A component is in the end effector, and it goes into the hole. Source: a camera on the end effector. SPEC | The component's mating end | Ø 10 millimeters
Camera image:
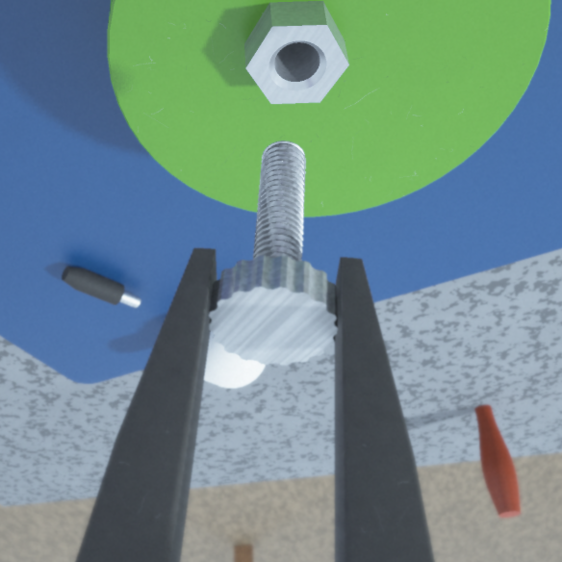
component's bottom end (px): [284, 157]
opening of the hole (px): [297, 66]
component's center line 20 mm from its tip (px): [279, 219]
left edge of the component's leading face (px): [263, 158]
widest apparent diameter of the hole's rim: 46 px
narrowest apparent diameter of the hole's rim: 39 px
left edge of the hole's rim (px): [274, 69]
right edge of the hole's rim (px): [320, 63]
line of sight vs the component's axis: 39°
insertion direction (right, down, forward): [-0.05, -0.84, 0.54]
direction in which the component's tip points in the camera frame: [0.06, -0.80, 0.60]
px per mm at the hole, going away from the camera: 3.5
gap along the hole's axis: 27 mm
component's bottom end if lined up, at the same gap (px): [307, 144]
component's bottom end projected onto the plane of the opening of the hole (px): [276, 79]
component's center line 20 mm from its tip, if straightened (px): [290, 224]
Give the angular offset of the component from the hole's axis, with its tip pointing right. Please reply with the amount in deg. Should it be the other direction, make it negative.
6
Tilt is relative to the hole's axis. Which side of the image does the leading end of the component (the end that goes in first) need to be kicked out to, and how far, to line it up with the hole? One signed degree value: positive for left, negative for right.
6°
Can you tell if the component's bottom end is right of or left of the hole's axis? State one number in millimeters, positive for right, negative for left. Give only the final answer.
-6
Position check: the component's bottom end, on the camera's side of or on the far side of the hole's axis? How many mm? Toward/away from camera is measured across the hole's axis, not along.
3 mm to the far side
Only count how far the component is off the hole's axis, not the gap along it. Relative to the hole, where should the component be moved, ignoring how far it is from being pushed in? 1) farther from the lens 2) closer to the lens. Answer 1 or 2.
2
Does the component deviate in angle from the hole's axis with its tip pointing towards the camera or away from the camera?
away
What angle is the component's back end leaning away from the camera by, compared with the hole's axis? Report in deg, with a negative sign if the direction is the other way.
-5
